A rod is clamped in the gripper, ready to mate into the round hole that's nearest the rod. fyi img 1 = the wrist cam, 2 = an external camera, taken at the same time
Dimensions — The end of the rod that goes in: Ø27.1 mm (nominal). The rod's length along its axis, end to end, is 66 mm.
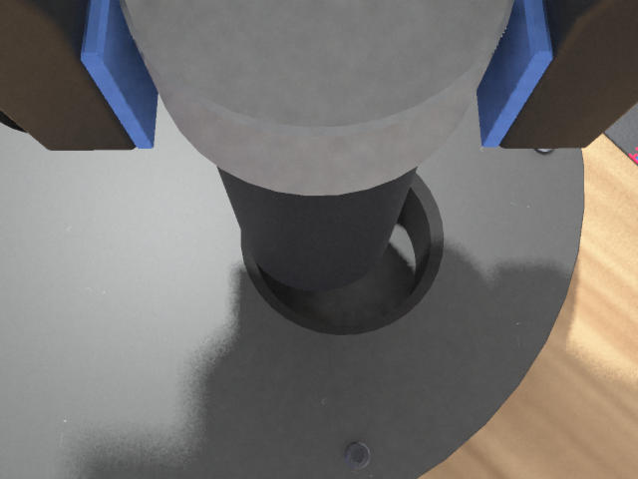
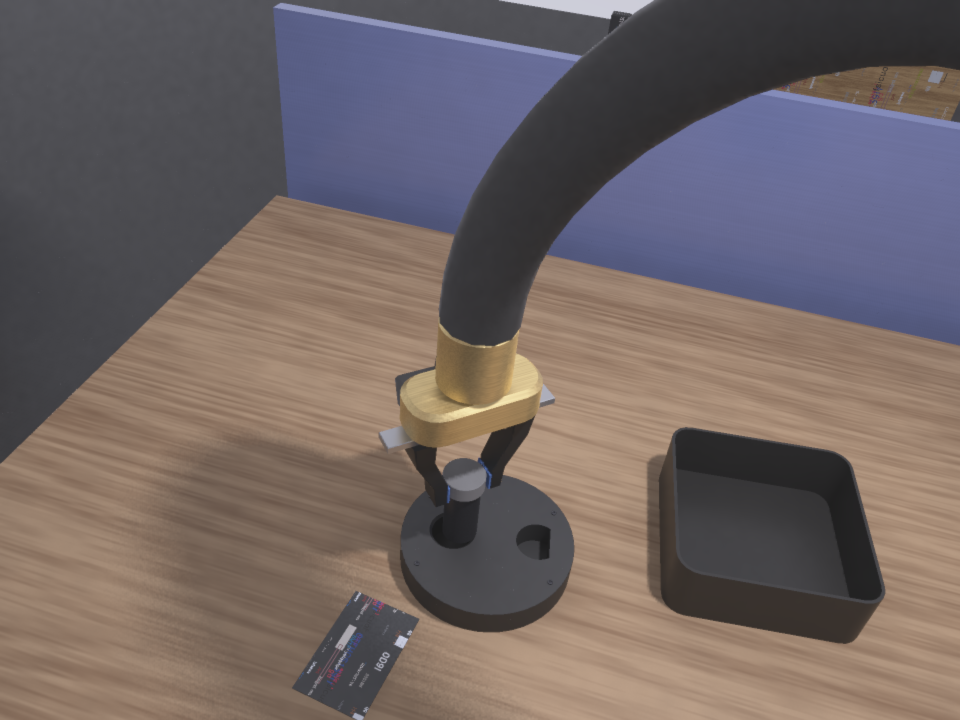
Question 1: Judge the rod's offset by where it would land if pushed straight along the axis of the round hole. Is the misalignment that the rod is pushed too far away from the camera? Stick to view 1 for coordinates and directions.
Yes
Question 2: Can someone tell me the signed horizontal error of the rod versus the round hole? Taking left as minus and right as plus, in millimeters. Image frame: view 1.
-5 mm
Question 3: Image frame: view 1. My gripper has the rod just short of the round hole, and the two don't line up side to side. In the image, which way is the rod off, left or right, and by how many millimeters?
Left, 5 mm
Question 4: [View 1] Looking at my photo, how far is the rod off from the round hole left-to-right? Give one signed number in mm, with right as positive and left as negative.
-5 mm
